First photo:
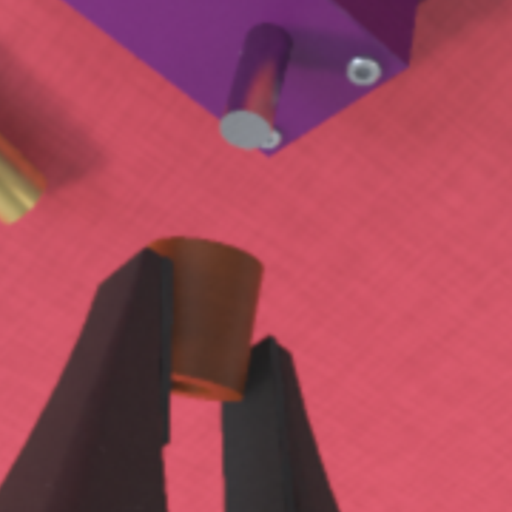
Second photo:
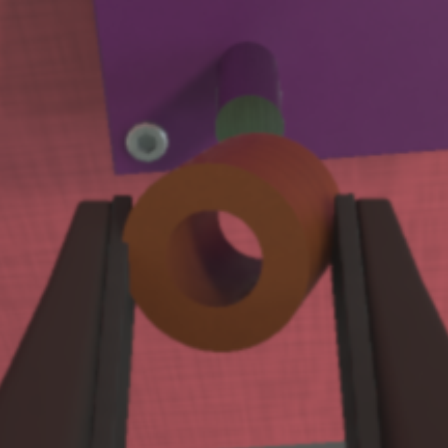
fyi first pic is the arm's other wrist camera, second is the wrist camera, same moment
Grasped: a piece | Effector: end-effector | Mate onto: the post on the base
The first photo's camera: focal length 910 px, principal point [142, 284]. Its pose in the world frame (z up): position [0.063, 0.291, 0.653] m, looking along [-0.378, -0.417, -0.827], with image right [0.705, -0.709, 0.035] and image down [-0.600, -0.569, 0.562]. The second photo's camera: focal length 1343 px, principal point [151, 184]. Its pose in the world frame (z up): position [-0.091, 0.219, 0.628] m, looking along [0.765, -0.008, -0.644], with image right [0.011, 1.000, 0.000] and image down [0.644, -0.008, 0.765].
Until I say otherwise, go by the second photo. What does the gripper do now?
Tilt the piece's back end 13° right and 13° away from the camera, pivoting on its leading end. Move the piece 1 mm left. Then push it straight on.
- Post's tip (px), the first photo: [245, 130]
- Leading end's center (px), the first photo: [205, 257]
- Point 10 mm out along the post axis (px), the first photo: [233, 174]
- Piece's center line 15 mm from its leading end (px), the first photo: [186, 354]
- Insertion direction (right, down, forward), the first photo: [0.25, -0.80, 0.55]
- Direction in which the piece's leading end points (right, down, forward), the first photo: [0.19, -0.94, 0.26]
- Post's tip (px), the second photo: [249, 127]
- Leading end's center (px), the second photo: [260, 216]
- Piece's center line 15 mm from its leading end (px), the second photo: [226, 247]
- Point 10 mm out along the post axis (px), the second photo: [250, 157]
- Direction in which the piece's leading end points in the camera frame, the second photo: [0.30, -0.18, 0.94]
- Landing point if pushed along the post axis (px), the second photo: [255, 124]
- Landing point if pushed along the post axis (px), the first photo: [240, 128]
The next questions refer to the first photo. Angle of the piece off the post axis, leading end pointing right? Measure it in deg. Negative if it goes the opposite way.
-4
